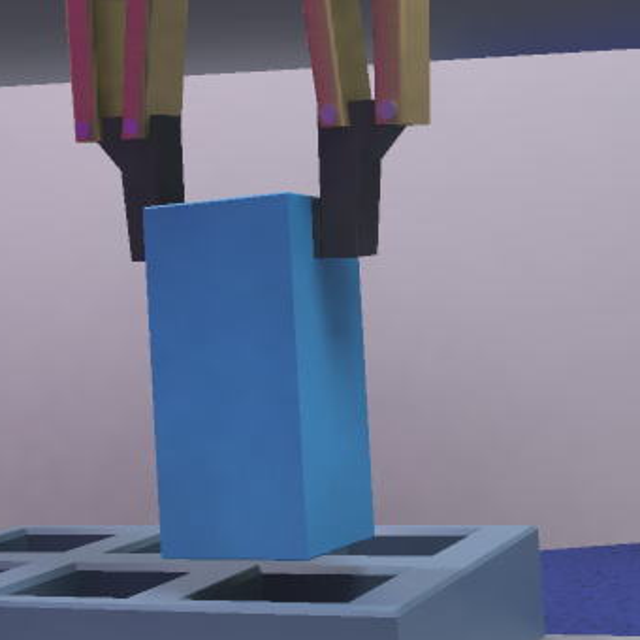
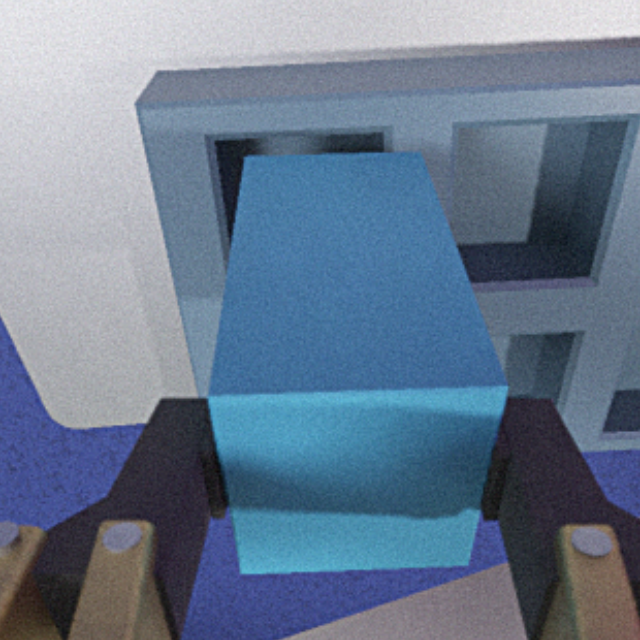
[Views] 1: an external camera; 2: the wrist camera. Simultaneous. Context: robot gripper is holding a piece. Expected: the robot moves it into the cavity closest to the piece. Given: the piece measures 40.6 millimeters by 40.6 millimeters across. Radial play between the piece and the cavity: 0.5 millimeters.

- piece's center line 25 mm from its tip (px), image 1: x=265, y=450

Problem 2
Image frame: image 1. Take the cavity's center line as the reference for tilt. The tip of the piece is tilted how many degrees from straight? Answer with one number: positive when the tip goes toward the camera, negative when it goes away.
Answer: +2°

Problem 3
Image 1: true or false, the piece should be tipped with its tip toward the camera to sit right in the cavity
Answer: false
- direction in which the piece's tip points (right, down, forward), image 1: [0.06, 1.00, -0.02]
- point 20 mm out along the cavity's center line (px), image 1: x=293, y=503
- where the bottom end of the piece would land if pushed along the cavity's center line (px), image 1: x=273, y=581

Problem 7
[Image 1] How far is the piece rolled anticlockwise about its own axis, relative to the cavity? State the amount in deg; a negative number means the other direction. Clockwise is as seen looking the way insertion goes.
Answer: -1

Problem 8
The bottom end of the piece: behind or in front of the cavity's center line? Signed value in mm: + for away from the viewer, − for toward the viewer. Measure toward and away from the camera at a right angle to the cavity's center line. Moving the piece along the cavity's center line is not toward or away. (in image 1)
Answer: 3

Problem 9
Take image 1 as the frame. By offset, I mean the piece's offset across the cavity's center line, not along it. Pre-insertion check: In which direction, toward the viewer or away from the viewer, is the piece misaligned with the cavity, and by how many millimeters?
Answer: Away from the viewer, 3 mm
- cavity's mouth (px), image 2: x=304, y=222
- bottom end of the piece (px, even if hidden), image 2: x=334, y=236

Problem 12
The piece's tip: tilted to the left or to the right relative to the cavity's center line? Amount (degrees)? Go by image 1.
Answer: 1° left

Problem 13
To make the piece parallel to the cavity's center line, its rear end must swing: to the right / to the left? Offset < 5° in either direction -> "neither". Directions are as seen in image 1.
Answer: neither
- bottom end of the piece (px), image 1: x=270, y=548
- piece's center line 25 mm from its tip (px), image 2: x=338, y=287
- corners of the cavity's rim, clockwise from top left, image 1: x=187, y=598, x=261, y=565, x=404, y=567, x=342, y=601
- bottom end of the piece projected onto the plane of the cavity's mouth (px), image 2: x=332, y=222
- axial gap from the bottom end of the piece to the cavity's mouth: 9 mm
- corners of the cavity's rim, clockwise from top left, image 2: x=213, y=142, x=385, y=134, x=382, y=290, x=236, y=297
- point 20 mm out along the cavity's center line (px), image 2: x=304, y=256
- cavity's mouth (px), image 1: x=299, y=582
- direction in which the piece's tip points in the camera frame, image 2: [-0.04, -0.70, 0.71]

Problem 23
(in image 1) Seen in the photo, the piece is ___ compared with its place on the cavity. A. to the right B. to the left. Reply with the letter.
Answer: B

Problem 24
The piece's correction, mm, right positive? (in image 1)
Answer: 7 mm
